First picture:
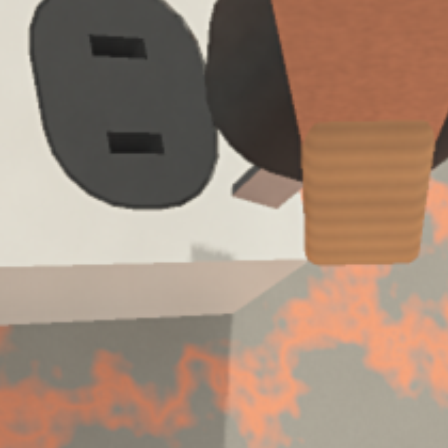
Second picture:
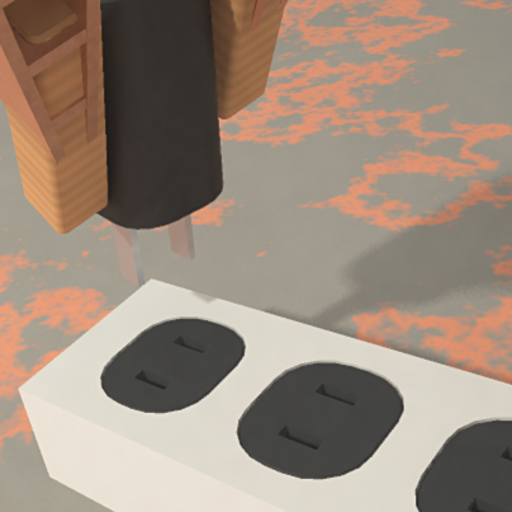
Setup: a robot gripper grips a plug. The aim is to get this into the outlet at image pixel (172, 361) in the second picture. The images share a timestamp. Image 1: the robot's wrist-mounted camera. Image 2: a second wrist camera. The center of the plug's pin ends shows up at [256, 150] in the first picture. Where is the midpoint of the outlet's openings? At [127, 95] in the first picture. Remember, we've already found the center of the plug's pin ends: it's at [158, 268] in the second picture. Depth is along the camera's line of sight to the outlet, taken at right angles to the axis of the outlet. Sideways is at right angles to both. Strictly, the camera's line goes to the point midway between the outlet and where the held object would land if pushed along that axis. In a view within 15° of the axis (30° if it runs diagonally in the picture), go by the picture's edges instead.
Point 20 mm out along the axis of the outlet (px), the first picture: [186, 18]
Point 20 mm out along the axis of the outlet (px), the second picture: [158, 274]
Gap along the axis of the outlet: 11.7 mm
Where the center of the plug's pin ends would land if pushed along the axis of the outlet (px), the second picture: [166, 315]
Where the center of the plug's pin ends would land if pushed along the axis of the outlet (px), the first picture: [218, 185]
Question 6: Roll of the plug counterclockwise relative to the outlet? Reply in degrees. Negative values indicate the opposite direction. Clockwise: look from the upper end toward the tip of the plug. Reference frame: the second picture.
-16
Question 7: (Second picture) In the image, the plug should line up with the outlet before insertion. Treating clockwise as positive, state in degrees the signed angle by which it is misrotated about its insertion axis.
+16°
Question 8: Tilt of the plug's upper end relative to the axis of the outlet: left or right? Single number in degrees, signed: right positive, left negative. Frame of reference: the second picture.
1
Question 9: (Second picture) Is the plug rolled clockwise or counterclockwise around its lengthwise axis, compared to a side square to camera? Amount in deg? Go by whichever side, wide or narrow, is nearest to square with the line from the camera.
Counterclockwise, 32°
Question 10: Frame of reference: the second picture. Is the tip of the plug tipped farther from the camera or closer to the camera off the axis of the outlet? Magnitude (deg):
Farther, 1°
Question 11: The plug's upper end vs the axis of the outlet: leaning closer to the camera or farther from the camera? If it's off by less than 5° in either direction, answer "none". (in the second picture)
none
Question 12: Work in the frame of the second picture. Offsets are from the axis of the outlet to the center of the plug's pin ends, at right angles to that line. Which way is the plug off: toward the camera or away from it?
Away from the camera, 16.1 mm.
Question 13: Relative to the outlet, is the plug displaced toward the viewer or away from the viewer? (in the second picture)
Away from the viewer
